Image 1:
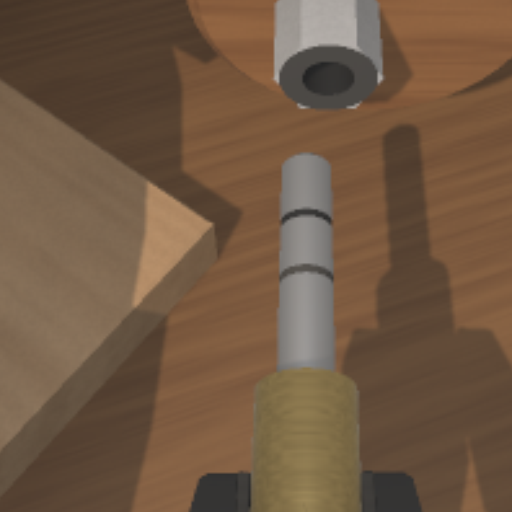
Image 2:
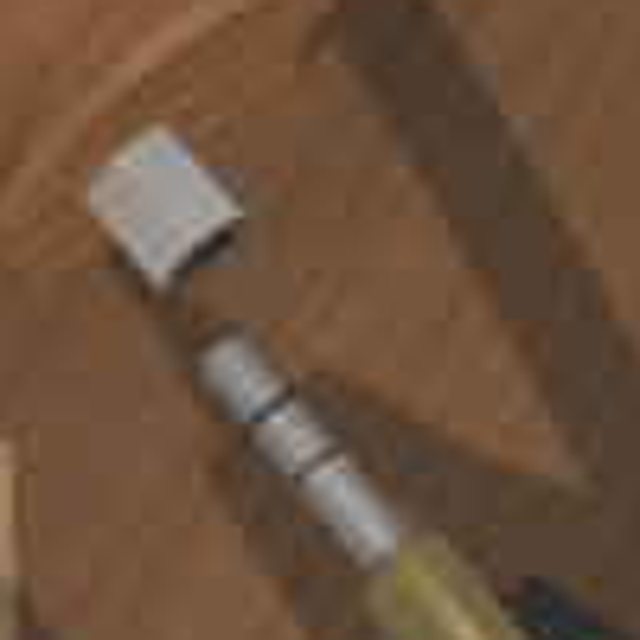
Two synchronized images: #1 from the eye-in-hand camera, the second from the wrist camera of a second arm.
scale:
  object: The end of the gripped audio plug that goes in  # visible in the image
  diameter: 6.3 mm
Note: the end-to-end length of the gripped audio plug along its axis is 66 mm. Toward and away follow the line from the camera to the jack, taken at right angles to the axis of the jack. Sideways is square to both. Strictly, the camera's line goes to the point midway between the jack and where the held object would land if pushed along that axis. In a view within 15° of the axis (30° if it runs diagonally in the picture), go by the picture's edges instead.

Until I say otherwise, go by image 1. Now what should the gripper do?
Move the gripped audio plug 0.0029 m right and 0.0083 m closer to the camera. Then slide it straight in.
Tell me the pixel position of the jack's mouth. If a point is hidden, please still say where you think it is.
[328, 78]
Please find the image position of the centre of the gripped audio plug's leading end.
[306, 162]
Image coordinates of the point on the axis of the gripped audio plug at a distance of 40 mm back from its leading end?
[305, 488]
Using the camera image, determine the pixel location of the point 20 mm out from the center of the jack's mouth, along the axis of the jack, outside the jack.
[330, 212]
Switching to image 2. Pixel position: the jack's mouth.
[206, 254]
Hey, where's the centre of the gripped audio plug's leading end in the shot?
[216, 347]
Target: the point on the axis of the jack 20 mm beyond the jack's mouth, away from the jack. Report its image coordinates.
[326, 394]
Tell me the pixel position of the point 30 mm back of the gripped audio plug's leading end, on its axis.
[398, 564]
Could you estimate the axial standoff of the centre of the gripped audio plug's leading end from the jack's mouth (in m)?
0.0071 m
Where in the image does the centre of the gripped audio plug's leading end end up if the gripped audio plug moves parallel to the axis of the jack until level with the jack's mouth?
[176, 299]
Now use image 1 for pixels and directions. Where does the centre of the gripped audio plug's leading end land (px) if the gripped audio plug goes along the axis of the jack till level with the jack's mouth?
[306, 119]
